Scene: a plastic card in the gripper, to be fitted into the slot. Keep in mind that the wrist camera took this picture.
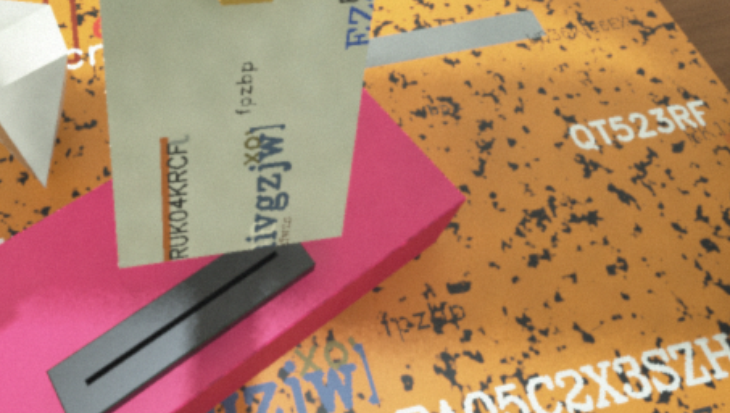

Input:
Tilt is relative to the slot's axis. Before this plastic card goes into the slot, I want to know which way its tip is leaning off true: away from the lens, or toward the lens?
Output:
Toward the lens
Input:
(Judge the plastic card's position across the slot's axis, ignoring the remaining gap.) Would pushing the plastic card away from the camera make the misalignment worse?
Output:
Yes
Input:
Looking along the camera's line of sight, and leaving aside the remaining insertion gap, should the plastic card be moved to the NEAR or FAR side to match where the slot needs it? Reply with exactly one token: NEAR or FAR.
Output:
NEAR
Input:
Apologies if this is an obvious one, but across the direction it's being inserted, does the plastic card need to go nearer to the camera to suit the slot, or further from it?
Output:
nearer
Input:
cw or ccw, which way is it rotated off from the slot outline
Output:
cw
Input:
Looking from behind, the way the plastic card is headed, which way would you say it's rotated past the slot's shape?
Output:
Clockwise.
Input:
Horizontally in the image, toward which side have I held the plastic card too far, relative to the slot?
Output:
The right.
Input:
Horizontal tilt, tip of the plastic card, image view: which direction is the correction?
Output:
Right
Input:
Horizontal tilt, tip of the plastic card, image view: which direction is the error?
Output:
Left
